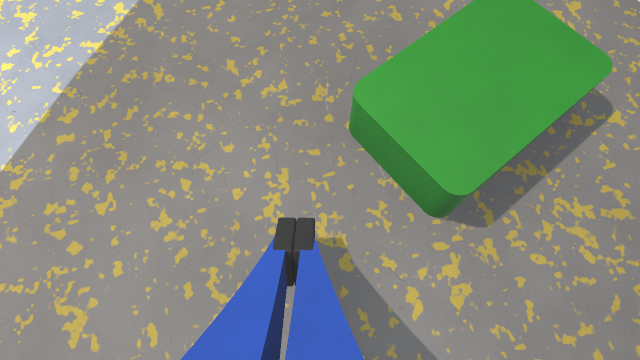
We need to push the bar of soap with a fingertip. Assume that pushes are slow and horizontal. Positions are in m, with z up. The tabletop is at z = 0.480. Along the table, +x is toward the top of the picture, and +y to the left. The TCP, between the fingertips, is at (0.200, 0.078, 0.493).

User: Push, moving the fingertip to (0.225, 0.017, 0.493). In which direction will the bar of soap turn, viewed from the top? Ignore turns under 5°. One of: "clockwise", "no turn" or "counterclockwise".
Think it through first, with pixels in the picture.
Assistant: The push goes from (297, 234) to (452, 173).
In the picture, it goes mostly right.
The center of mass is at (472, 96).
The push's line passes below the center of mass.
Pushing right, below the center of mass, turns it counterclockwise.
Answer: counterclockwise

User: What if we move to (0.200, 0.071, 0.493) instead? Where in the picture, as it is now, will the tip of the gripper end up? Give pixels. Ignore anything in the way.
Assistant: (315, 234)

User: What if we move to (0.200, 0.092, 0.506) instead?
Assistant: (251, 225)
